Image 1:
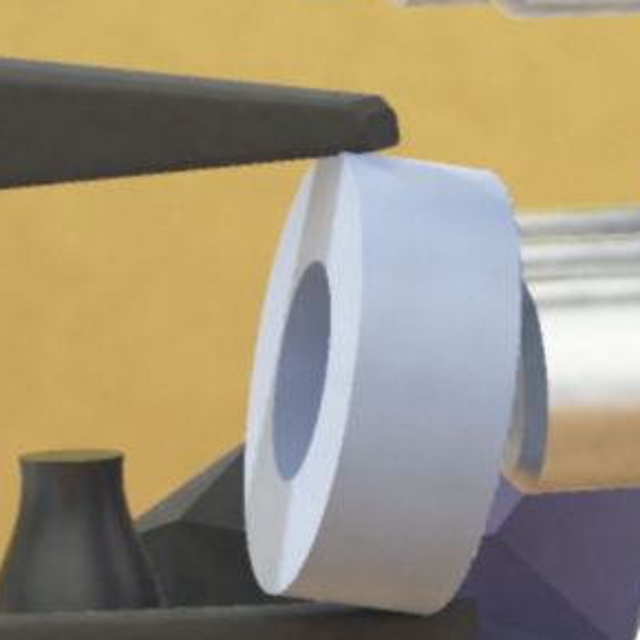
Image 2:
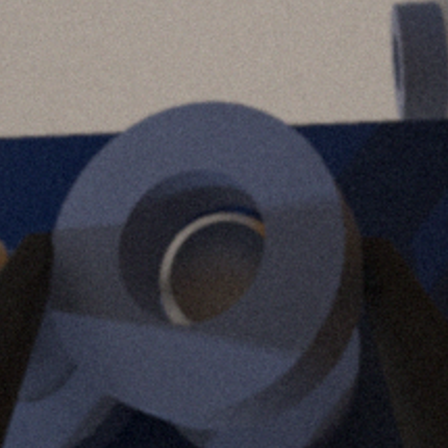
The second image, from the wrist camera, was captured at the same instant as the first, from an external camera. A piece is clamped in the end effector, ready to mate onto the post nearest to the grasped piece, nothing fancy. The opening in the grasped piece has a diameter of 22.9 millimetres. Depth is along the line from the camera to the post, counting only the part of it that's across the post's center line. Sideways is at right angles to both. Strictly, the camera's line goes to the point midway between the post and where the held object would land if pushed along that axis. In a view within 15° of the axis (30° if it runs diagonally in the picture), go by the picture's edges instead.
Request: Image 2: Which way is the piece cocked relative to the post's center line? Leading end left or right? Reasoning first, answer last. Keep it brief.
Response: Leading end at (224, 273)
10 mm back along its center line: (204, 256)
If it were straight, that would be at (216, 255)
The difference has a component of 11.6 px left
At about 6.62 px/mm, that's 11.6 / 6.62 = 1.8 mm
Its tail end leans asin(1.8 / 10) = 10° that way, so its leading end points right
=> Right
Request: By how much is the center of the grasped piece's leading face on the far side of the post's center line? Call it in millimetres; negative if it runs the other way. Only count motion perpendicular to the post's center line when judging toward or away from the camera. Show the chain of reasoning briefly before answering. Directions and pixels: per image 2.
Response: Image 2: leading end at (224, 273), post at (223, 274)
Image 1: leading end at (456, 393), post at (501, 385)
Let g be the gap along the axis, d the offset away from image 2's camera, and s the offset to the right in image 2
s ≈ 0.1 mm
In image 2 it looks 0.0 mm out along the axis: 0.3 g + 0.96 d = 0.0
In image 1 it looks 4.6 mm out along the axis: 0.97 g - 0.24 d - 0.07 s = 4.6
Solving: g = 4.4 mm, d = -1.4 mm
=> -1.4
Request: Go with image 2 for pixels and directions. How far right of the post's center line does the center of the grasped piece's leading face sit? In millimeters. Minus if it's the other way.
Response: 0.1
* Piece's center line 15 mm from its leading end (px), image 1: (315, 373)
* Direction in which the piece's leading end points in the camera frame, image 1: [0.96, 0.14, 0.25]
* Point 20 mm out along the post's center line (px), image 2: (207, 235)
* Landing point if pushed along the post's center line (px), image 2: (227, 281)
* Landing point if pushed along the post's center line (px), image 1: (498, 390)
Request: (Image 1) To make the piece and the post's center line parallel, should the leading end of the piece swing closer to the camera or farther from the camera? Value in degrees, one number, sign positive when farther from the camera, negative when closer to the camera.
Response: -1
